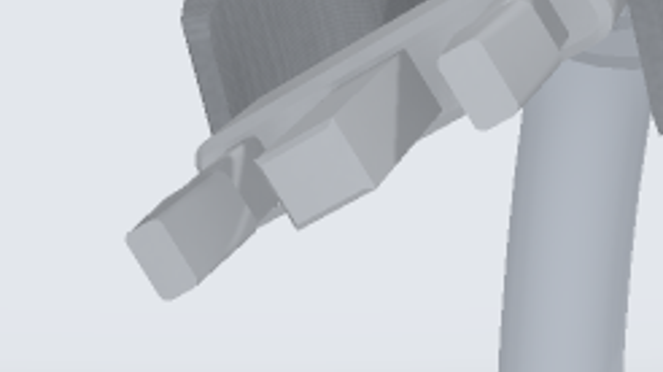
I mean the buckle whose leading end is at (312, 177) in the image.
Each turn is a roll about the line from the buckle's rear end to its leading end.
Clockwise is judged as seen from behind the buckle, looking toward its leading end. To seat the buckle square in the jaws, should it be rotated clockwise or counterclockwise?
Counterclockwise
